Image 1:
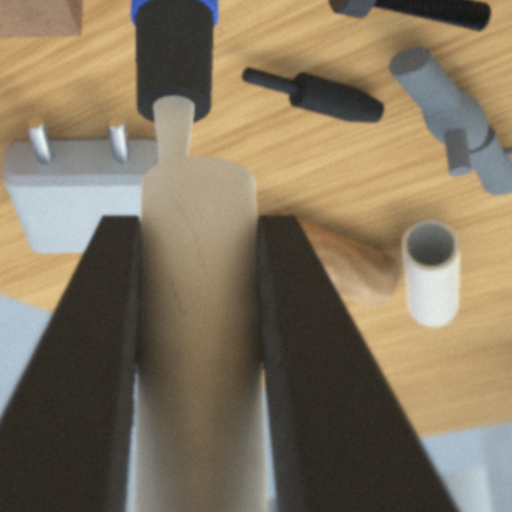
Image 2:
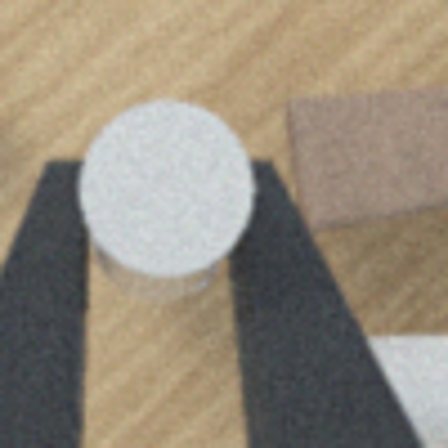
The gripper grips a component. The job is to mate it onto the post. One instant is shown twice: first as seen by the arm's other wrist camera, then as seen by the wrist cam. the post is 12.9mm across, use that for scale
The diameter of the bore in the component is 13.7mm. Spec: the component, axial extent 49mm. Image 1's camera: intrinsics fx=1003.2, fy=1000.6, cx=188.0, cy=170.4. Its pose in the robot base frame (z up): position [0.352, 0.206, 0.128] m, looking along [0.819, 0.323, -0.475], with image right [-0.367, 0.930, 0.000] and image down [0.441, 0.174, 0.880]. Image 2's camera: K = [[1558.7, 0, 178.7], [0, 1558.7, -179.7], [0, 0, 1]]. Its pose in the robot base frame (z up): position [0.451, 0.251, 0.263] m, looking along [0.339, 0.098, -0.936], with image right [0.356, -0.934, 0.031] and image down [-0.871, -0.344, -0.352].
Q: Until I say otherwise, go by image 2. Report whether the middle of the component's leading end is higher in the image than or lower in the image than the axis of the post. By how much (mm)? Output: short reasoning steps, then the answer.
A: Leading end at (157, 232), post at (185, 210)
Gap along the axis ≈ 3.9 mm
Pushed straight on, it lands at (156, 236)
Its miss has a component of 25.7 px toward the bottom of the picture
Scale that way ≈ 7.97 px/mm
Offset = 25.7 / 7.97 = 3.2 mm
Answer: lower, 3.2 mm
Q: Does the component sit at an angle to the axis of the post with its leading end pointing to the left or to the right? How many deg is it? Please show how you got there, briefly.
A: Leading end at (157, 232)
30 mm back along its center line: (162, 207)
If it were straight, that would be at (162, 204)
The difference has a component of 0.0 px to the right
At about 9.25 px/mm, that's 0.0 / 9.25 = 0.0 mm
Its rear end leans asin(0.0 / 30) = 0° that way
Answer: 0 degrees
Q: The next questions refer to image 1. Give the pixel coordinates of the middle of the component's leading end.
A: (198, 183)
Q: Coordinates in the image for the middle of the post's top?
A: (173, 170)
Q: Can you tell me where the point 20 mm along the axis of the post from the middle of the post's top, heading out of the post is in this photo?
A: (172, 295)
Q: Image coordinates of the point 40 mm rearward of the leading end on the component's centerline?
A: (200, 462)
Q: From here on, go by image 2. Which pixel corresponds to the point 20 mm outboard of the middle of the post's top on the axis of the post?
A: (191, 190)
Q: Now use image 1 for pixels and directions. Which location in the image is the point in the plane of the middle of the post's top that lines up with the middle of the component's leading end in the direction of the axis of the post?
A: (198, 159)
